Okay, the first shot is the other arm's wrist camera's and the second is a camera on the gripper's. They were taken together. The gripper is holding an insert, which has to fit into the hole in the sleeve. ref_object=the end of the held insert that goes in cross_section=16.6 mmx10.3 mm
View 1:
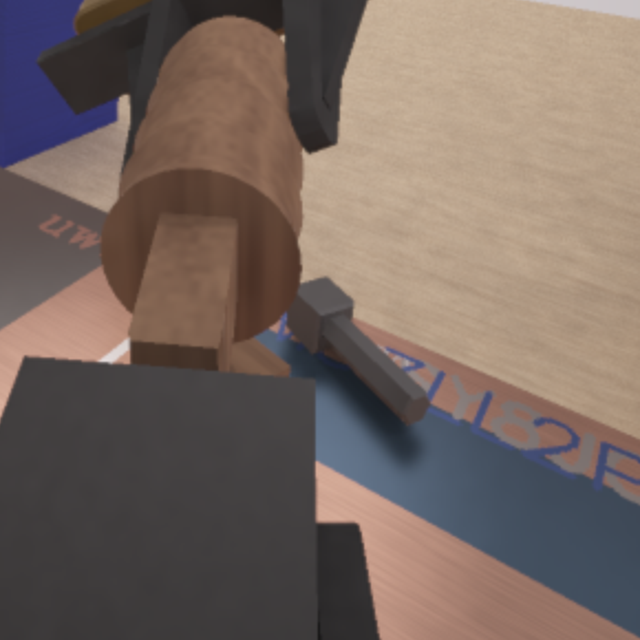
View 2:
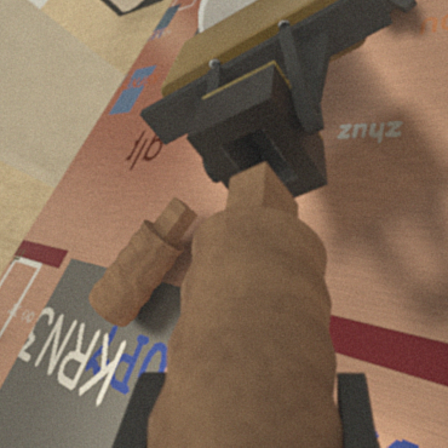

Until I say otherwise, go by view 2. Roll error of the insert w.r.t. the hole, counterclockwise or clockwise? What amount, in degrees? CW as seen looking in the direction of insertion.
0°
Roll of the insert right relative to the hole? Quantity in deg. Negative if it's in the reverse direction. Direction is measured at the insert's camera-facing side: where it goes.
0
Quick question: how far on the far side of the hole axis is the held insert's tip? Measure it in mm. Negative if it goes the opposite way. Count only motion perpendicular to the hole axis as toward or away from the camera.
0.6
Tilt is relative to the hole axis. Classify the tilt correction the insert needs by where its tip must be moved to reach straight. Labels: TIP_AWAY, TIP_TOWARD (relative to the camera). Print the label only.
TIP_AWAY
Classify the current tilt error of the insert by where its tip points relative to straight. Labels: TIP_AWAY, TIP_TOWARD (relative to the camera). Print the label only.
TIP_TOWARD
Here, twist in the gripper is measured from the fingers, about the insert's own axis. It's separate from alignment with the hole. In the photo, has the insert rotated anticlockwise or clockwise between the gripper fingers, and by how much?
It has rotated 29° anticlockwise between the fingers.
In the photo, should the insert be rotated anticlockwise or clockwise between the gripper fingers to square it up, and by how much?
It should be rotated 29° clockwise between the fingers.
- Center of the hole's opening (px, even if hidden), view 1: (175, 474)
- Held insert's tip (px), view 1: (175, 393)
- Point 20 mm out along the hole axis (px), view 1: (200, 310)
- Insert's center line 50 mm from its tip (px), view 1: (223, 136)
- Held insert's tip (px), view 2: (265, 189)
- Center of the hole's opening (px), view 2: (259, 162)
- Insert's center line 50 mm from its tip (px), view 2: (249, 423)
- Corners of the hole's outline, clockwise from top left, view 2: (221, 146), (261, 128), (295, 177), (257, 193)
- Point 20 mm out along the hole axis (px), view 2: (252, 215)
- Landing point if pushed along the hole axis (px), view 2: (267, 164)
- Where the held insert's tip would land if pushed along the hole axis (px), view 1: (160, 484)
